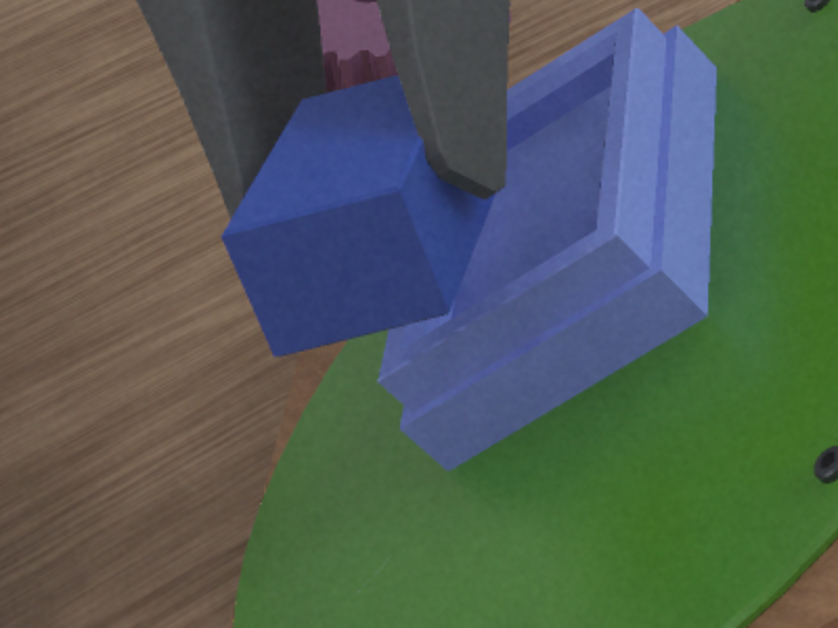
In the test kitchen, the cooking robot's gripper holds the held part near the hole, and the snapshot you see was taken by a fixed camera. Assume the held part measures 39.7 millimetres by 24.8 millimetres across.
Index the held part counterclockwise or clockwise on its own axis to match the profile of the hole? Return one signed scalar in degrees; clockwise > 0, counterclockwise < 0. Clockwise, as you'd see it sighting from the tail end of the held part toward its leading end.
0.0
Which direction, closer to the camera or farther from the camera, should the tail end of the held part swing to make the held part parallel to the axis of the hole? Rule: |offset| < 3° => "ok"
ok
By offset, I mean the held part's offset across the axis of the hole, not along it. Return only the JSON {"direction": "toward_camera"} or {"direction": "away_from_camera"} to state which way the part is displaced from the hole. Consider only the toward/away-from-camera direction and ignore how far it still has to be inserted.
{"direction": "toward_camera"}
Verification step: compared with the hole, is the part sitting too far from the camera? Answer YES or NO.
NO
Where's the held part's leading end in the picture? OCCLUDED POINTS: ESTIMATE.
[396, 262]
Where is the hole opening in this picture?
[514, 182]
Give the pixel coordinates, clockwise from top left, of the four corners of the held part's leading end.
[350, 216], [501, 177], [447, 314], [280, 357]
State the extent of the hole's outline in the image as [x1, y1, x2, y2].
[412, 44, 606, 334]
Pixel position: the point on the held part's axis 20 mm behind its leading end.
[346, 141]
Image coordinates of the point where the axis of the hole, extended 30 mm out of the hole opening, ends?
[380, 51]
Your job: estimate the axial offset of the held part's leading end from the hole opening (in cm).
1.1 cm
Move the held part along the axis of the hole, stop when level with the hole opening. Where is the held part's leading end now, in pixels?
[446, 309]
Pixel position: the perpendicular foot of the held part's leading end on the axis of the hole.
[467, 136]
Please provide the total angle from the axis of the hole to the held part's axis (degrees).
21.4°
